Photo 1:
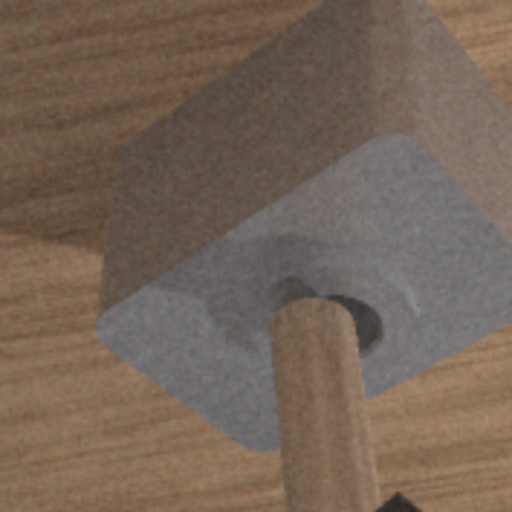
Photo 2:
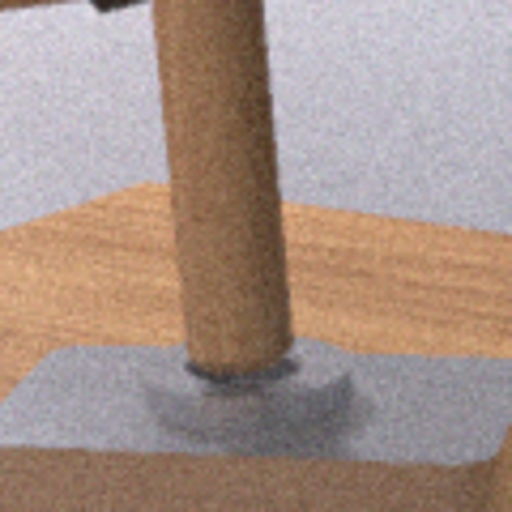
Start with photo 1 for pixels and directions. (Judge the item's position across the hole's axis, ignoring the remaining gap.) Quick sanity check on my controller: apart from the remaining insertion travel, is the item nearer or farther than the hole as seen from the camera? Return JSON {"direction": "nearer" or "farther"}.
{"direction": "nearer"}
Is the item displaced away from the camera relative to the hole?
No
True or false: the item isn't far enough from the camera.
True
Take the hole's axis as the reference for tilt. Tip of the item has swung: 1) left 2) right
1
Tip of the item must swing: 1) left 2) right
2
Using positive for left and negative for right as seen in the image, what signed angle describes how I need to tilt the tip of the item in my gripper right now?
-5°
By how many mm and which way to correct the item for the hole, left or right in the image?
3.2 mm right
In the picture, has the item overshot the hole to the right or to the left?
It has overshot to the left.
